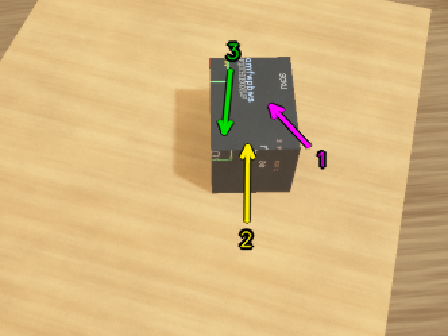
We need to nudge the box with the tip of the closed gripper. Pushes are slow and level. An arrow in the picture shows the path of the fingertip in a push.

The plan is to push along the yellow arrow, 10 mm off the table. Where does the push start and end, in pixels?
From (247, 221) to (247, 146)

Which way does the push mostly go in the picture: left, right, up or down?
up

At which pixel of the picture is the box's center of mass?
(250, 126)

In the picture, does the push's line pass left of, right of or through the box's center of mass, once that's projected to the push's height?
Through it

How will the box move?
It slides along with almost no turn.
